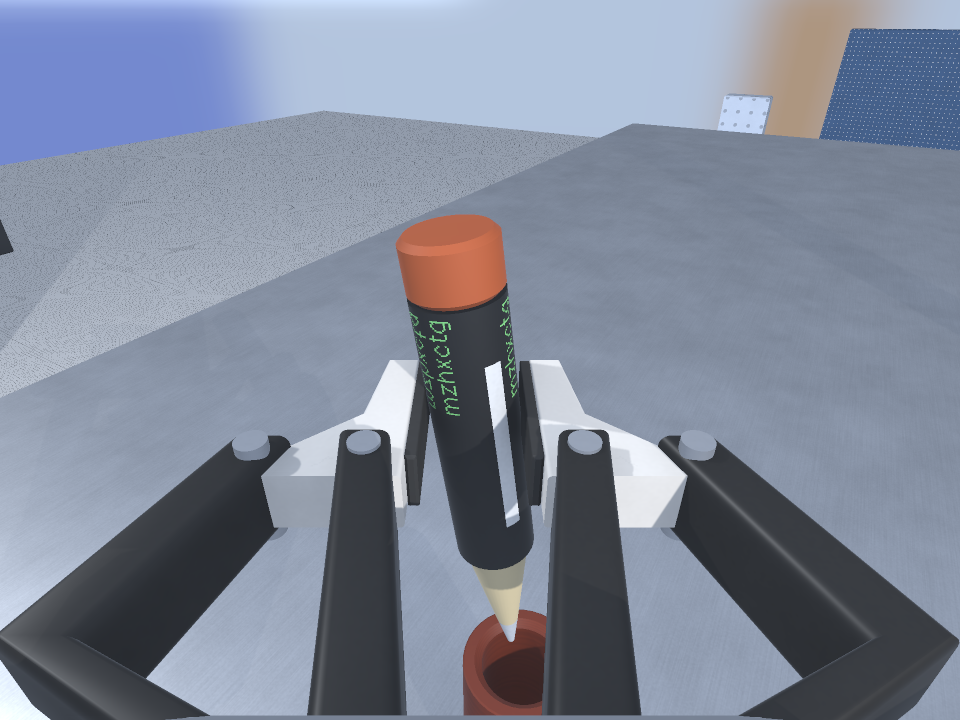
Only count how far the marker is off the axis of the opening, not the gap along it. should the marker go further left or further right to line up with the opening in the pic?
further right
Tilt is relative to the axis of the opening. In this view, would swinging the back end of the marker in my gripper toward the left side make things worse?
Yes
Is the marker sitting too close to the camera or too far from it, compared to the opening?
Too close
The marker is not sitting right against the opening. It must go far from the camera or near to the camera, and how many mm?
Far from the camera, by 2.3 mm.
